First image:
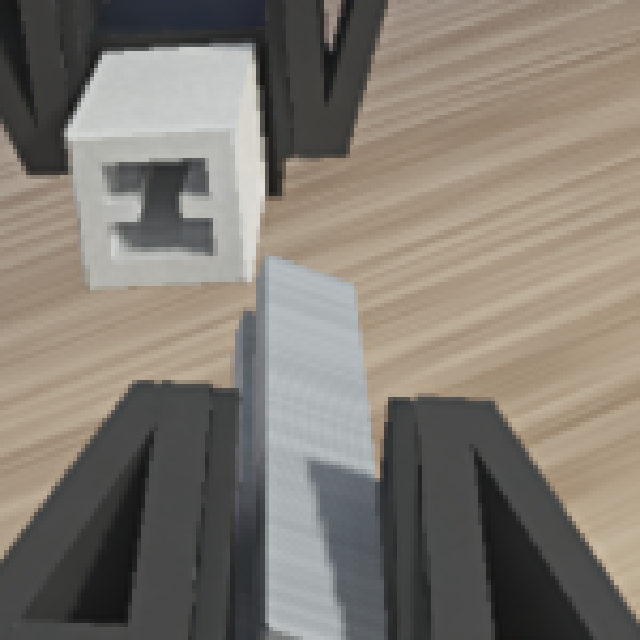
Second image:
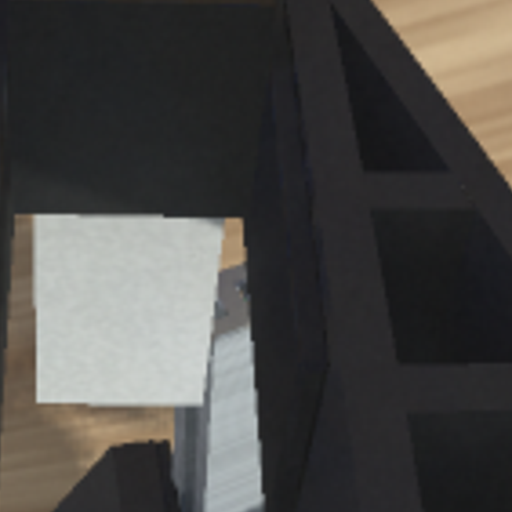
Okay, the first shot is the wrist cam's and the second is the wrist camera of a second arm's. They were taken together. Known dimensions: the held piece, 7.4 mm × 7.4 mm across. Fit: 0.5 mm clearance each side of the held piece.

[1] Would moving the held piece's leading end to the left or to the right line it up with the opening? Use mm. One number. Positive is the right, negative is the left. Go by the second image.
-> -9
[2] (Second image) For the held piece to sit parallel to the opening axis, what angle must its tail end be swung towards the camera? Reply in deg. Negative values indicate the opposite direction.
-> 1
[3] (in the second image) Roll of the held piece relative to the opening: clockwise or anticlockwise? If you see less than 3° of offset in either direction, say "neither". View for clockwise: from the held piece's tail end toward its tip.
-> Clockwise
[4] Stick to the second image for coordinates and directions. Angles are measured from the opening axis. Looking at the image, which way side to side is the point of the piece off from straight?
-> Left
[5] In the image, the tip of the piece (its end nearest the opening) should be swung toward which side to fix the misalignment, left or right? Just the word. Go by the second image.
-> right
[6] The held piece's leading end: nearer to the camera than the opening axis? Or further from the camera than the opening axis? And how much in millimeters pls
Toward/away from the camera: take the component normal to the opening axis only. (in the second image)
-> 9 mm further
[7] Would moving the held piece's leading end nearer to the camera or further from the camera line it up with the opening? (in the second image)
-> Nearer
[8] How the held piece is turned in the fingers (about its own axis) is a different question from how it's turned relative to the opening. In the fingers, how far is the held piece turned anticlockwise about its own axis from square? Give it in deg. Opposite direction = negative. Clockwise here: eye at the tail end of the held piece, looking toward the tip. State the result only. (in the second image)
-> -17
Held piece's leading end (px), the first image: (293, 308)
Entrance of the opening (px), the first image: (158, 210)
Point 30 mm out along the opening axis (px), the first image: (111, 374)
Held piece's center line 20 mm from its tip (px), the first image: (298, 424)
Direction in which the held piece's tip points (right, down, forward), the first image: [0.00, -0.46, 0.89]
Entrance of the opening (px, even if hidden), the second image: (119, 344)
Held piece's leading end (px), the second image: (231, 298)
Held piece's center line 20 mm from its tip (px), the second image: (223, 427)
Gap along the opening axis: 3 mm
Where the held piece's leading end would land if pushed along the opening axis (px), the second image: (234, 277)
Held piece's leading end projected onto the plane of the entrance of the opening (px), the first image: (295, 294)
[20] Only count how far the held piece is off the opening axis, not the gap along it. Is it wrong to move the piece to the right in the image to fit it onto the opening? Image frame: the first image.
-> Yes
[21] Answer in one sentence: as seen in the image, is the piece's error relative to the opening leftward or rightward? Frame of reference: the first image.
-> Its error is rightward.
